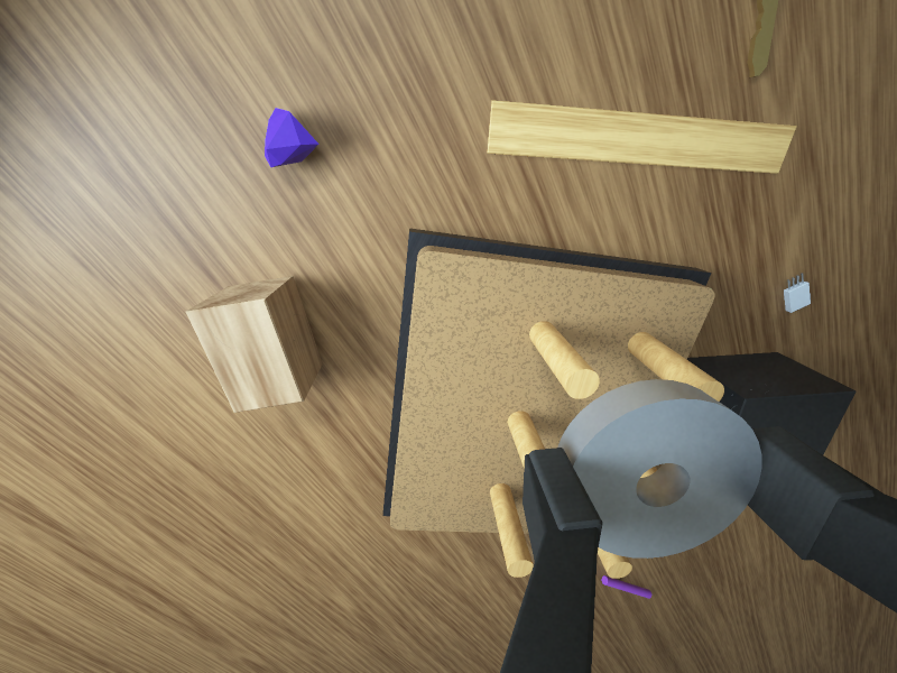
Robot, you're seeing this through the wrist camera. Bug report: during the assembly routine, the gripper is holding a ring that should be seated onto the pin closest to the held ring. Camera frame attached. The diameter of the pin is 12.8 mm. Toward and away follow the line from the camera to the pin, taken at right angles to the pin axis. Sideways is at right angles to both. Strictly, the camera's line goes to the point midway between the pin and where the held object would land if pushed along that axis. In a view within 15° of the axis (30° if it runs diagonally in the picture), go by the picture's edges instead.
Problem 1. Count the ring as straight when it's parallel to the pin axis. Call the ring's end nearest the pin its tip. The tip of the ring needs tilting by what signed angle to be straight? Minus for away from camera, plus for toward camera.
+6°
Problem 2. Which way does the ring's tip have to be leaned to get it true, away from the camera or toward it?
Toward
